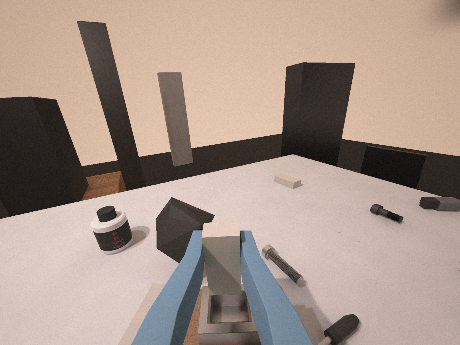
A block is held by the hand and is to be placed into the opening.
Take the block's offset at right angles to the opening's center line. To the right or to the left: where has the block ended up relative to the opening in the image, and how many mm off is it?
To the left, 1 mm

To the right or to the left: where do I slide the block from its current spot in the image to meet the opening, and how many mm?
To the right, 1 mm
